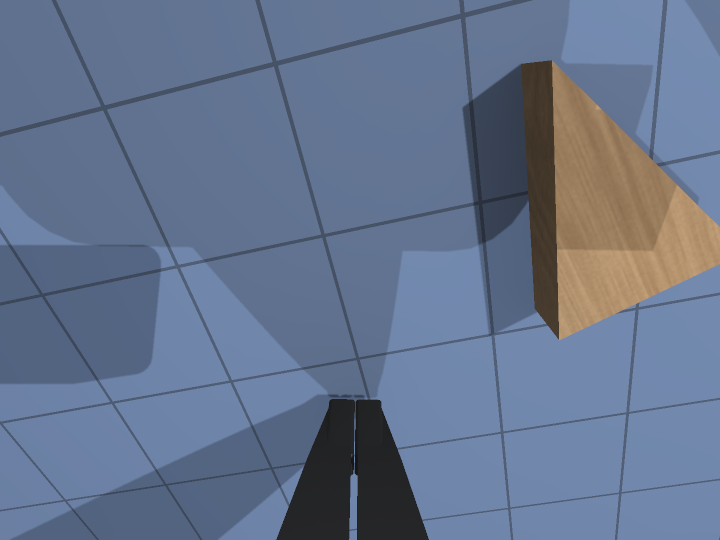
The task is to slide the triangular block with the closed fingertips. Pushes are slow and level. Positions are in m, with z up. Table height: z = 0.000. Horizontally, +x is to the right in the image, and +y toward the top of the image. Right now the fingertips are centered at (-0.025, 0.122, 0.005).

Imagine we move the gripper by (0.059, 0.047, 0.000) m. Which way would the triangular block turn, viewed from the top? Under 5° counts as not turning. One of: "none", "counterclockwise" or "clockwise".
counterclockwise
